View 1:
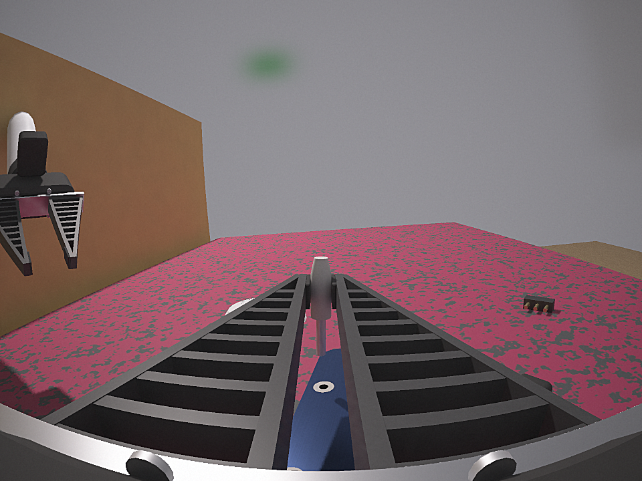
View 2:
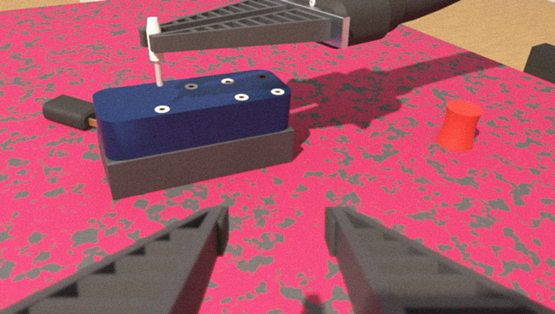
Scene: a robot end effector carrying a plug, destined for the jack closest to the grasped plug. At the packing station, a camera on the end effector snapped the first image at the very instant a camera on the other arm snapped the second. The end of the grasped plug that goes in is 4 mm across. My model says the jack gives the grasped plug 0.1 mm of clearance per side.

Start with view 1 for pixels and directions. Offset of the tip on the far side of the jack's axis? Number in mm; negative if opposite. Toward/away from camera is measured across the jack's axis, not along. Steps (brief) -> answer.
View 1: tip at [320, 355], jack at [323, 386]
View 2: tip at [160, 86], jack at [162, 109]
Let g be the gap along the axis, d the offset away from view 1's camera, and s the offset to the right in view 1
s ≈ 0.0 mm
In view 1 it looks 14.0 mm out along the axis: 0.84 g + 0.54 d = 14.0
In view 2 it looks 0.1 mm across the axis (right is positive): -0.91 d - 0.42 s = 0.1
Solving: g = 16.7 mm, d = -0.1 mm
Answer: -0.1
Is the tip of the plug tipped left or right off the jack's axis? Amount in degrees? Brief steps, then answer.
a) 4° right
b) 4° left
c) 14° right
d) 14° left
Tip at [320, 355]
30 mm back along its center line: [320, 289]
If it were straight, that would be at [315, 289]
The difference has a component of 5.3 px right
At about 2.47 px/mm, that's 5.3 / 2.47 = 2.1 mm
Its top leans asin(2.1 / 30) = 4° that way, so its tip points left
Answer: b
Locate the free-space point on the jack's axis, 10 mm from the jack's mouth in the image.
[322, 368]
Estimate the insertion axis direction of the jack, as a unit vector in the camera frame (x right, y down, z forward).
[0.07, 0.99, 0.14]
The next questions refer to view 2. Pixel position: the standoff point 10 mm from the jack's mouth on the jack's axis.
[161, 95]
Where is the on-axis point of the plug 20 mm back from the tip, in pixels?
[156, 55]
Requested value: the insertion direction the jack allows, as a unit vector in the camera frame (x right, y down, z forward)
[-0.05, 0.84, 0.55]
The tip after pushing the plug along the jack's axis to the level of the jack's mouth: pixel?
[162, 109]
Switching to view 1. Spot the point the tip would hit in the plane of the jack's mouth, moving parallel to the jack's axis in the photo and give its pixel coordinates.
[323, 386]
